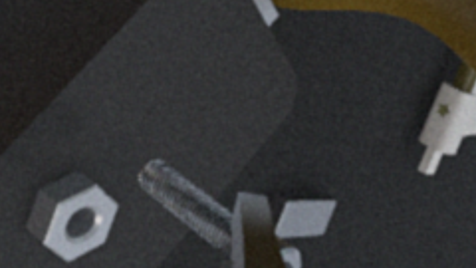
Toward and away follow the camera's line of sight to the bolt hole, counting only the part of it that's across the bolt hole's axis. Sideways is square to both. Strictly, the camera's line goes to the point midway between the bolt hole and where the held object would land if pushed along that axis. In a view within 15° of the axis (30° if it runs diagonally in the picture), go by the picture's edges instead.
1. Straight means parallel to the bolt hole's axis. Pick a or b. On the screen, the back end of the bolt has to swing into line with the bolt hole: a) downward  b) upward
b

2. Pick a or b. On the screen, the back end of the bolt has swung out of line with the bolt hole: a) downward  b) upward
a

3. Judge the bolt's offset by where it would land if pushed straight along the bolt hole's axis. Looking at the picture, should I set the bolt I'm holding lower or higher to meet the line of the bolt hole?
lower

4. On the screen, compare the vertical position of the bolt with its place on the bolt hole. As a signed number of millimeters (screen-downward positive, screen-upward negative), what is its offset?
-14.6 mm
